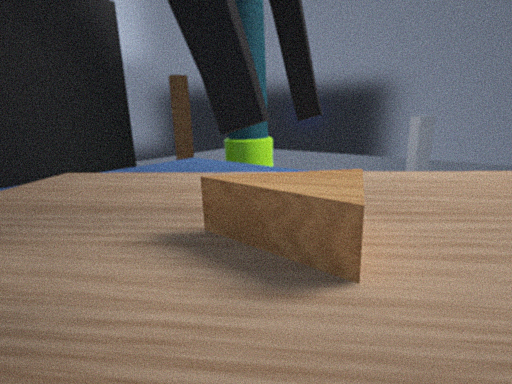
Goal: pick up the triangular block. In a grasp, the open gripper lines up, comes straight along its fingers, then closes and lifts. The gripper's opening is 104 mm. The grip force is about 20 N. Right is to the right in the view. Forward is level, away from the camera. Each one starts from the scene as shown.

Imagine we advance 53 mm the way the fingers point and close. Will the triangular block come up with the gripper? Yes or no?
Yes

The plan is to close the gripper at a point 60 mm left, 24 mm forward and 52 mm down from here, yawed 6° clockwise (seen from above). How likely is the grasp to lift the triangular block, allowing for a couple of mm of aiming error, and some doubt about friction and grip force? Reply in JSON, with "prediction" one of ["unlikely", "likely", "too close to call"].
{"prediction": "unlikely"}

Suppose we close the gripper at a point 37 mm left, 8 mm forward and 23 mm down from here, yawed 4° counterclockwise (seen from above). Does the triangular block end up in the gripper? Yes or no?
No

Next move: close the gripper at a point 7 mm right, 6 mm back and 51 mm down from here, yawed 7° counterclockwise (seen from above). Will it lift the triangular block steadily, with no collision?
Yes.

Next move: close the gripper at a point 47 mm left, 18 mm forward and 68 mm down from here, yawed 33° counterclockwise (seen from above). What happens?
A finger hits the table on the way in.

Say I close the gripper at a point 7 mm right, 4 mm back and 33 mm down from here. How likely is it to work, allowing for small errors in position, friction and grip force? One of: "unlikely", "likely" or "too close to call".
too close to call
